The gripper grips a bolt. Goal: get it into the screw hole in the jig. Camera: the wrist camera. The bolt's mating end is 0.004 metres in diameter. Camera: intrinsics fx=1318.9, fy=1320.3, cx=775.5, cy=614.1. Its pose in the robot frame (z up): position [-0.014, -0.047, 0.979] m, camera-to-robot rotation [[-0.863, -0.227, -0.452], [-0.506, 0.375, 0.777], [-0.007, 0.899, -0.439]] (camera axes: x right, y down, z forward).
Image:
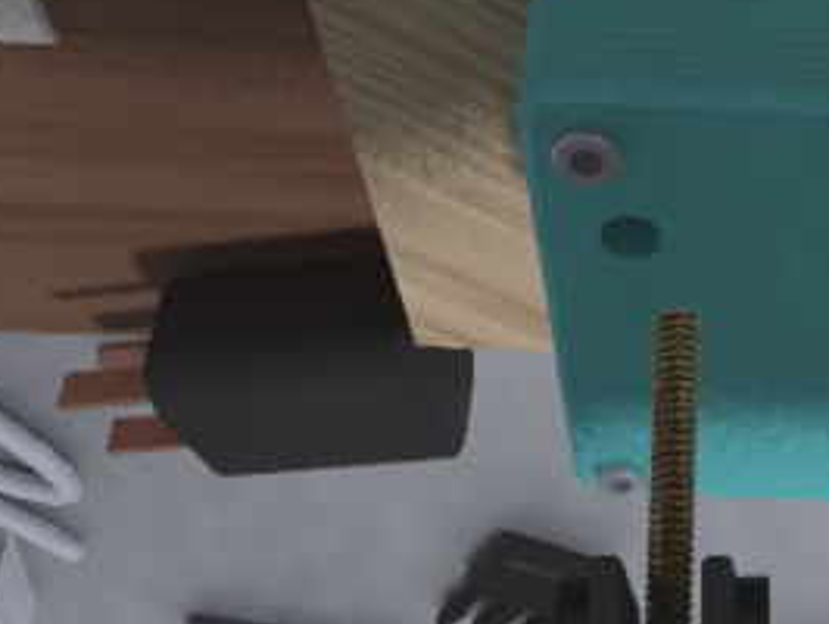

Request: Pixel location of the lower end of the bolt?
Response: [677, 318]
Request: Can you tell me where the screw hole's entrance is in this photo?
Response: [631, 238]
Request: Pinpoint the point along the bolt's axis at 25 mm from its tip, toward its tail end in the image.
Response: [669, 591]
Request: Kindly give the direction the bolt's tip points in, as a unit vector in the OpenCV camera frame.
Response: [0.00, -0.95, 0.30]
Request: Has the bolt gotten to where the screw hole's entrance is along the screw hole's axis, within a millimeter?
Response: No
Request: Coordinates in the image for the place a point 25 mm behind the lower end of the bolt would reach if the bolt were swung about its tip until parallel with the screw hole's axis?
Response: [664, 573]
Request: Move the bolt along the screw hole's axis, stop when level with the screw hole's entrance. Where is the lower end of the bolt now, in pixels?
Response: [680, 264]
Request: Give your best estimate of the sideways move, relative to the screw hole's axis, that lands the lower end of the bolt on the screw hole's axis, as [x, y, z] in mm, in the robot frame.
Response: [5.2, -0.9, 0.0]
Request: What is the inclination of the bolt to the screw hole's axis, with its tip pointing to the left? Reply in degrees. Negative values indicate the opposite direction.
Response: 1
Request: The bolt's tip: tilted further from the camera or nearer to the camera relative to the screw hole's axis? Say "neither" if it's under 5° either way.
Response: Nearer
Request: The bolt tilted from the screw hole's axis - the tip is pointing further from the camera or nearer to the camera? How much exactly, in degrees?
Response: Nearer, 8°
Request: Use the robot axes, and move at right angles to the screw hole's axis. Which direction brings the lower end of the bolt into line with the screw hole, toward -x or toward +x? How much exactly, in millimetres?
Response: +x, 5 mm
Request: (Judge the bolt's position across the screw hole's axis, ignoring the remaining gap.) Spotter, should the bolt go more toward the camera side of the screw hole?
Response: Yes
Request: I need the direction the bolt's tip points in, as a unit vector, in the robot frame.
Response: [0.08, -0.12, -0.99]
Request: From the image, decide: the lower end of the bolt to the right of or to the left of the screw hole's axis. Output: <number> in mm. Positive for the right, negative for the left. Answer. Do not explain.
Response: 4
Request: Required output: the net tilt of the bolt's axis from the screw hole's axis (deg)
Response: 8°
